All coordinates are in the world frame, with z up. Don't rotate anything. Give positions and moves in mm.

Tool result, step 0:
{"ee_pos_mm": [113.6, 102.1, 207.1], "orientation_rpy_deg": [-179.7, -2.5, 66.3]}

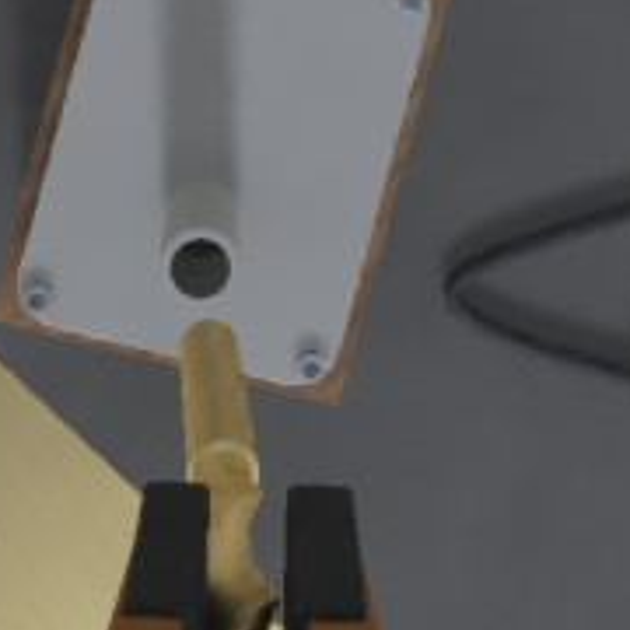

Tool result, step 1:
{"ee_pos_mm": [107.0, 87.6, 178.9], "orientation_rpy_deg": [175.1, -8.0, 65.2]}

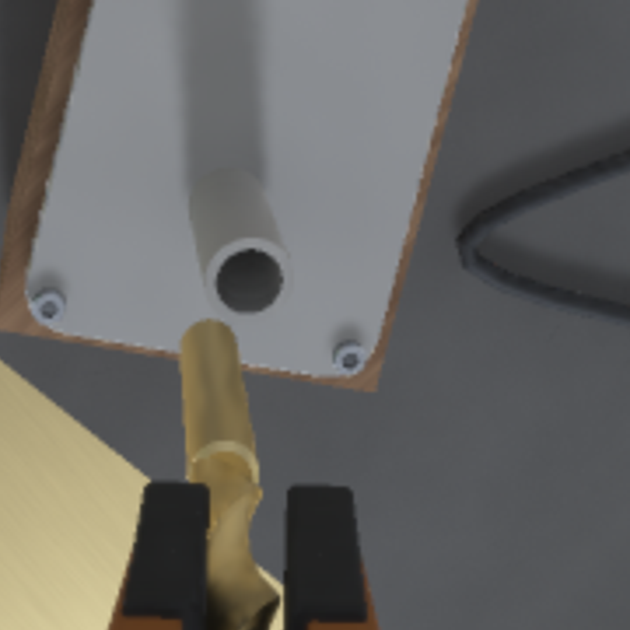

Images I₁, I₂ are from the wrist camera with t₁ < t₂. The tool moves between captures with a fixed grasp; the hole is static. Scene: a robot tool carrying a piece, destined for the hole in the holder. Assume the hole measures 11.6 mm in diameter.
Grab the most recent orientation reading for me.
[175.1, -8.0, 65.2]
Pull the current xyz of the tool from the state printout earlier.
[107.0, 87.6, 178.9]
